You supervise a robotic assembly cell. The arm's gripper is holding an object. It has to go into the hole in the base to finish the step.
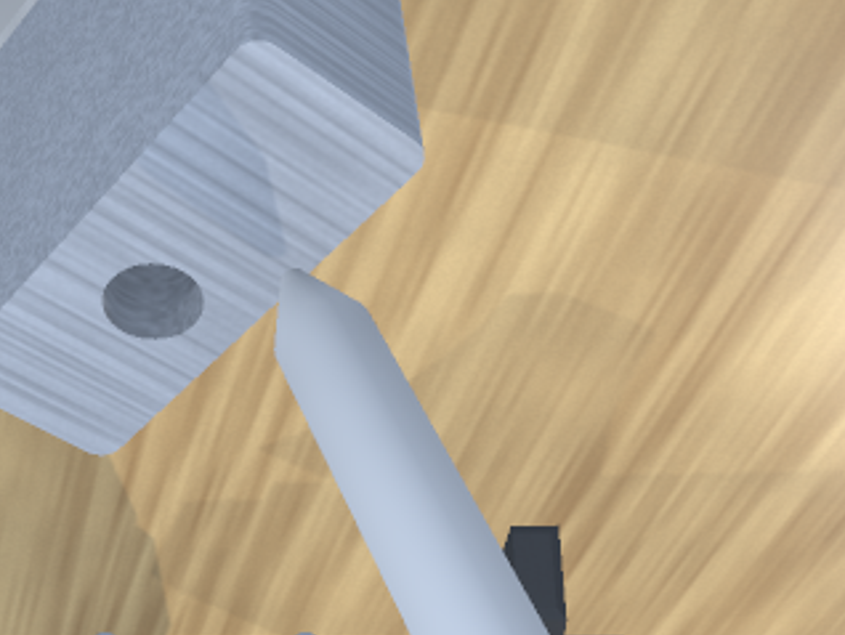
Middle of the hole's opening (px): (153,302)
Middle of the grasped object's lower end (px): (292,278)
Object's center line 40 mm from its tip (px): (435,552)
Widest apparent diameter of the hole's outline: 102 px
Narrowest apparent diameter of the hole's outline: 75 px
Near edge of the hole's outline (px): (150,263)
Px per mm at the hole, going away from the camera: 6.7
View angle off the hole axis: 42°
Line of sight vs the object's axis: 45°
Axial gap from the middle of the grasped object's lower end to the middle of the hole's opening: 2 mm
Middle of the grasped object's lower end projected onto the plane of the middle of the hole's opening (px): (291,265)
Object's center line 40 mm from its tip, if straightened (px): (309,568)
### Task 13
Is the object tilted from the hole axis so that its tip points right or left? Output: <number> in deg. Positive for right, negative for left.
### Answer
-17
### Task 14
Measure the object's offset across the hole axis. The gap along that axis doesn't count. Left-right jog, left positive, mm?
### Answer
15 mm
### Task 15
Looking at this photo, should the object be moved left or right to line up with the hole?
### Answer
It should be moved left.
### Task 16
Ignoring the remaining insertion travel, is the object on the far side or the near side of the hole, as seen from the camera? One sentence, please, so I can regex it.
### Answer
It is on the near side.
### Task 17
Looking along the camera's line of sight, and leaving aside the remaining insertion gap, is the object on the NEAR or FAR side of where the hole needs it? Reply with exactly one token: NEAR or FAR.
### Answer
NEAR
